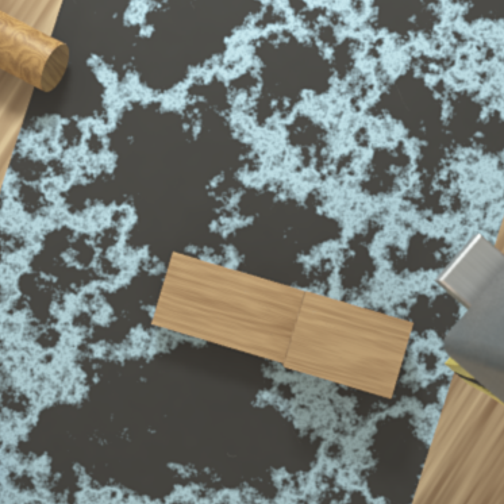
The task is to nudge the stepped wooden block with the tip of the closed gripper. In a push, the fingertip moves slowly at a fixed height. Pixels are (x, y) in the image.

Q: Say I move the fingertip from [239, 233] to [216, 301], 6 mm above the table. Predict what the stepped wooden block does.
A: It slides, and turns counterclockwise by about 20° (seen from above).
